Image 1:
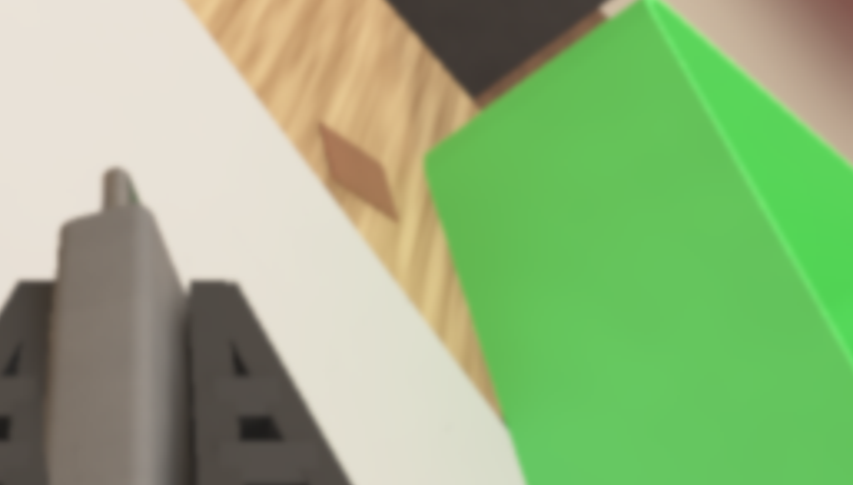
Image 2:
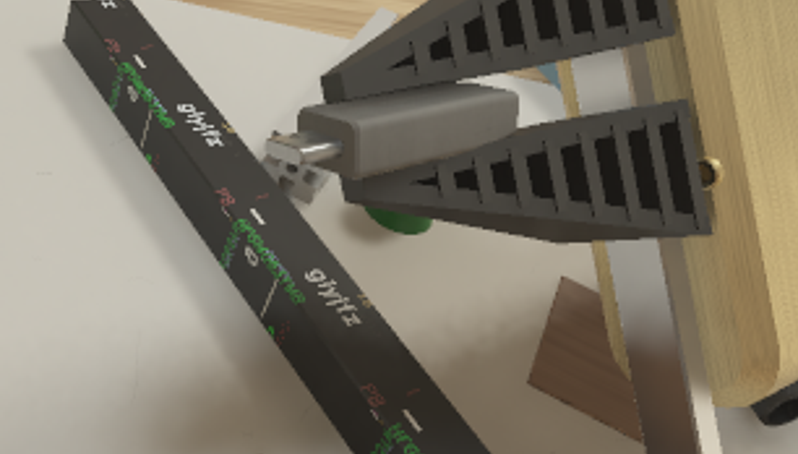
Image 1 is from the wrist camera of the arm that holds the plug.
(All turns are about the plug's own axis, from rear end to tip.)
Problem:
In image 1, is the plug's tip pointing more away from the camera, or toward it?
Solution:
Away
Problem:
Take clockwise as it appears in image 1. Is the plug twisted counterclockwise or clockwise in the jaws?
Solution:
Counterclockwise
